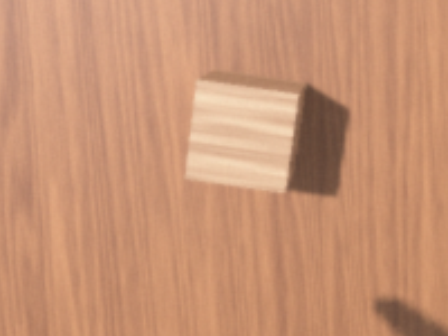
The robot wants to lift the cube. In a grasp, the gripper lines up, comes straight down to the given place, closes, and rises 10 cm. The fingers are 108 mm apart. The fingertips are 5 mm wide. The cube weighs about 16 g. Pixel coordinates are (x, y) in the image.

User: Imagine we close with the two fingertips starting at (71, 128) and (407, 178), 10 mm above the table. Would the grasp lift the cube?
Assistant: Yes.
